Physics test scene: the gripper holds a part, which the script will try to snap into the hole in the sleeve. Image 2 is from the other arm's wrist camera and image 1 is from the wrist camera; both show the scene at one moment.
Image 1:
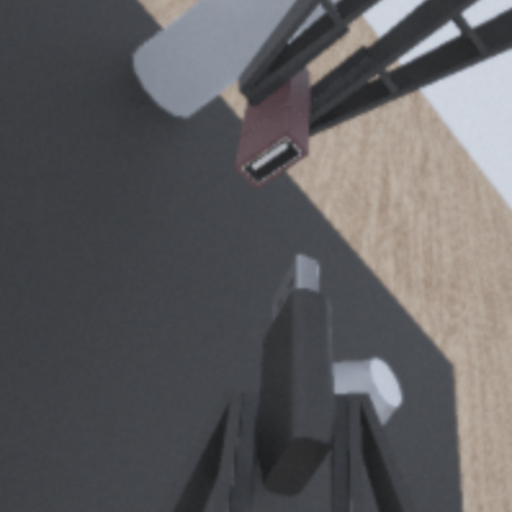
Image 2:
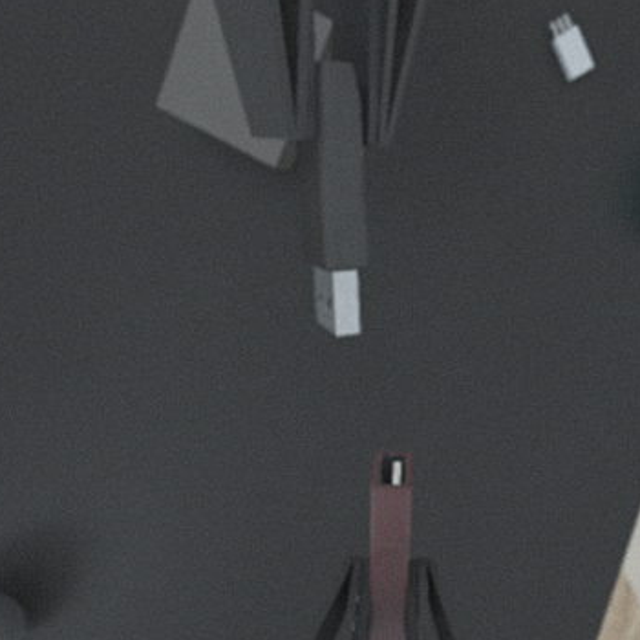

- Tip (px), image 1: (295,278)
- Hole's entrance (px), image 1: (271,160)
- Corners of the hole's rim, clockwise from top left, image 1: (243,168), (286,138), (300,153), (257,182)
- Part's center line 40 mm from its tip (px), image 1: (296,443)
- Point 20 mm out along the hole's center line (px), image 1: (266,210)
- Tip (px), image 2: (337,327)
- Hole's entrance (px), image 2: (392,469)
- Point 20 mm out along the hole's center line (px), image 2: (394,379)
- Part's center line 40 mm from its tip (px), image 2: (325,97)
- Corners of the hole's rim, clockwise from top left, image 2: (382,455), (405,455), (403,484), (379,483)
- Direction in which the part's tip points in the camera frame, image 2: [0.01, 0.93, 0.36]
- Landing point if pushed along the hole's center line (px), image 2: (339,464)
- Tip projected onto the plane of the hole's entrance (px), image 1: (298,197)
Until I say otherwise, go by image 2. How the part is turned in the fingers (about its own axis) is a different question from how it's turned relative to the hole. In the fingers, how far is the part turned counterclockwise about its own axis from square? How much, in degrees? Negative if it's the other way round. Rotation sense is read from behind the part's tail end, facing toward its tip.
-24
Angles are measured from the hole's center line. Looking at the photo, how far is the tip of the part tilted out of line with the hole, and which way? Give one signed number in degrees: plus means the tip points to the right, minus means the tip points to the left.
2°
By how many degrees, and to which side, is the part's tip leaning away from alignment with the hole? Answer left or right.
2 degrees, right
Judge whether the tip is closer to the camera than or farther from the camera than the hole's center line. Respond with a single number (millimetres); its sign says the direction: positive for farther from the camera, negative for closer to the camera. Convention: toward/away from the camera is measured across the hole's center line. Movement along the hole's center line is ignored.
2
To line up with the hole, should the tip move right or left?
Right
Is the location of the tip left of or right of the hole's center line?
Left
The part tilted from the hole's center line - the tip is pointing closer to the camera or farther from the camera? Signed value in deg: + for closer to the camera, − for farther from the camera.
0
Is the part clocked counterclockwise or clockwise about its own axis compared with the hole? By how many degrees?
Counterclockwise, 27 degrees
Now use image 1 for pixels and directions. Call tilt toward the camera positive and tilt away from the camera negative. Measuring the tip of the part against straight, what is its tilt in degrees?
+2°
